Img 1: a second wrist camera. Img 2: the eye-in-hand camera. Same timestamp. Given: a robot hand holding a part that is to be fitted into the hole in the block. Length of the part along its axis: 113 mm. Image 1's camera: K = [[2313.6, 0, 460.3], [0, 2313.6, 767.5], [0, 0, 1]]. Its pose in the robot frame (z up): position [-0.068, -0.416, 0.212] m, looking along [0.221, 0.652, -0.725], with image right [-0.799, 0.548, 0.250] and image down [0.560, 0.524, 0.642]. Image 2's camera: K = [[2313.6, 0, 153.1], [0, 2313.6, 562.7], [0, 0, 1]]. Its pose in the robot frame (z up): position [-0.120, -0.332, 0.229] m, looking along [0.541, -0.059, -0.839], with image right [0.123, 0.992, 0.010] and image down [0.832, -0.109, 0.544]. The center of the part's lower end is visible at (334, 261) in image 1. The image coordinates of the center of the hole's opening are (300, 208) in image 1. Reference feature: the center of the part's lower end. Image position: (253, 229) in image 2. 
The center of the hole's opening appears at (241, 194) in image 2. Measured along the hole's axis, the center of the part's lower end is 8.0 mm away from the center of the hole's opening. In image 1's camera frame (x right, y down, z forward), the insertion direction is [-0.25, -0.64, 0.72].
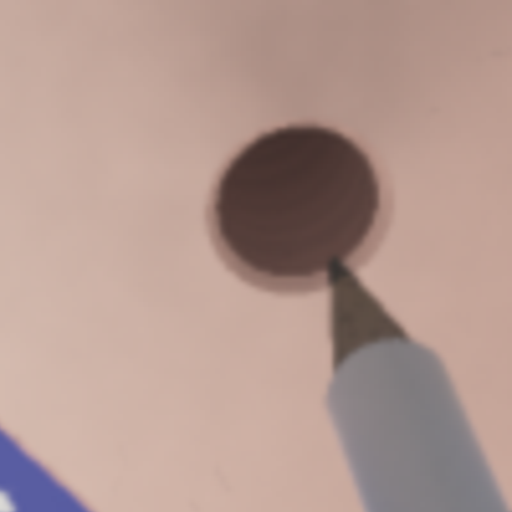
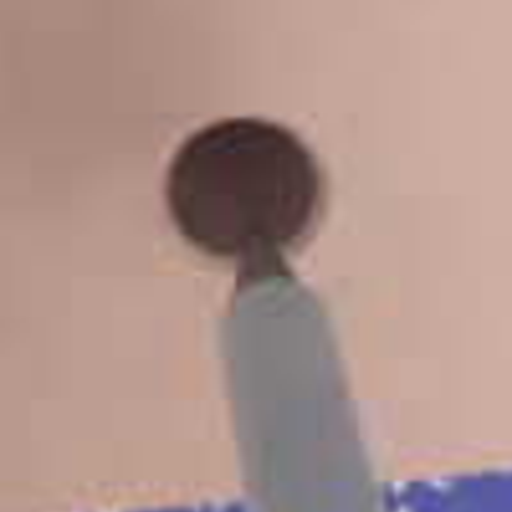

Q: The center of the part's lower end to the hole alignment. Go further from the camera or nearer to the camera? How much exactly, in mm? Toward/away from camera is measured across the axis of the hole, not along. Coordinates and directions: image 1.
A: 0 mm
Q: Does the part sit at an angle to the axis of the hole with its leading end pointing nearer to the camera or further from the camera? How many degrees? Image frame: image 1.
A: nearer, 3°
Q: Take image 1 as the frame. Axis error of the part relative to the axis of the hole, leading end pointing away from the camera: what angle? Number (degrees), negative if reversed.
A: -3
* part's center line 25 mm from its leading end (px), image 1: (418, 468)
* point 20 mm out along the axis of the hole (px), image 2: (253, 307)
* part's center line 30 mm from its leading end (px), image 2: (296, 429)
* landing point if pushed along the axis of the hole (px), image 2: (248, 187)
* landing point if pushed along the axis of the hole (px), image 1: (311, 209)
